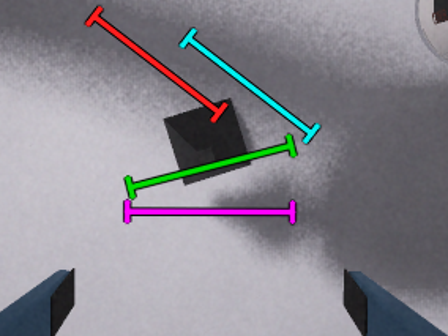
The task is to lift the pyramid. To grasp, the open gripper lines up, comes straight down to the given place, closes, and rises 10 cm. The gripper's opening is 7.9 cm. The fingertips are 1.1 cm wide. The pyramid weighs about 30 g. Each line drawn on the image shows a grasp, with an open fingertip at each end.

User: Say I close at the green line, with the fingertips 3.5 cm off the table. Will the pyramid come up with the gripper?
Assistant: Yes
